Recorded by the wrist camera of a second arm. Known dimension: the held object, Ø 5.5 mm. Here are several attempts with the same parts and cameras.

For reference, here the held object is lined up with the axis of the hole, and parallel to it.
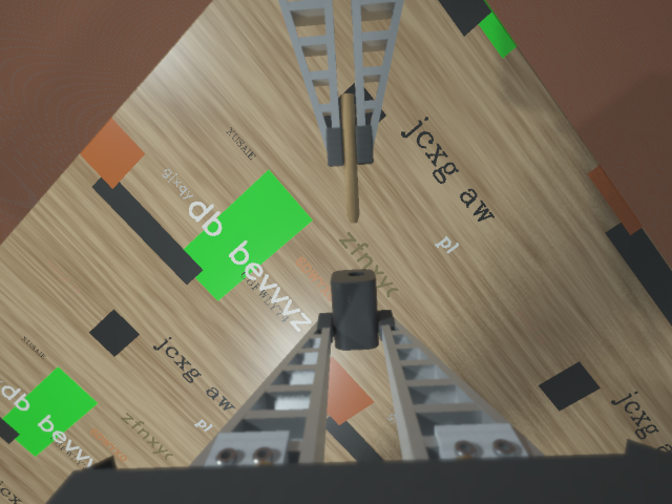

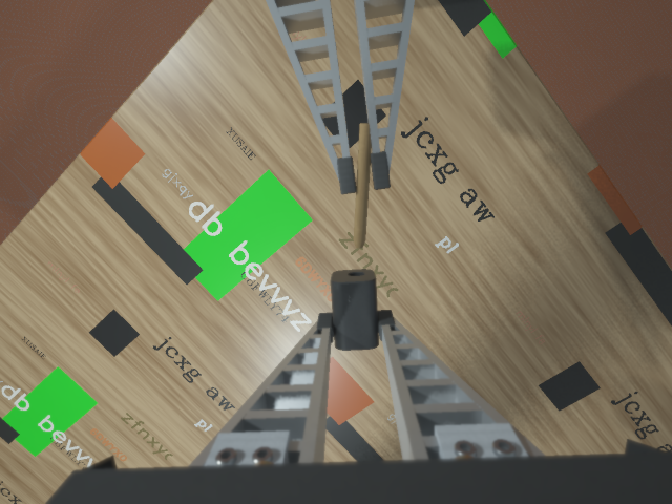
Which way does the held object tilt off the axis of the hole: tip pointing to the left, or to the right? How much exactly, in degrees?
left, 6°

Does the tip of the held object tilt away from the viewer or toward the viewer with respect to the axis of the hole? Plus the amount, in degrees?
0°

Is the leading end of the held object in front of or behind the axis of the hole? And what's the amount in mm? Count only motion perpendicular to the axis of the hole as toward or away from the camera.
behind, 1.6 mm
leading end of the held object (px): (359, 247)
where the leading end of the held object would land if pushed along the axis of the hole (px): (360, 272)
